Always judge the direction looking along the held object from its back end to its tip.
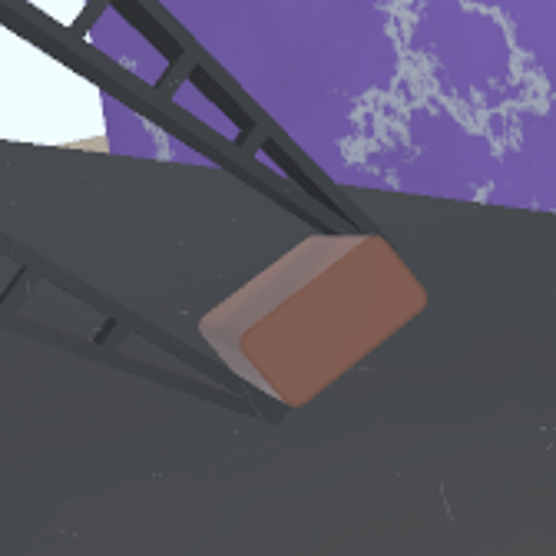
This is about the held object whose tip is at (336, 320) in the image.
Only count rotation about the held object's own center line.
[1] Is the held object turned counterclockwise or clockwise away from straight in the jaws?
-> Counterclockwise
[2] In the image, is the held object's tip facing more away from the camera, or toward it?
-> Toward
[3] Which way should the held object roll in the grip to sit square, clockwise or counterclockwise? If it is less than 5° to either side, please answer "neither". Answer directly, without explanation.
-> Clockwise
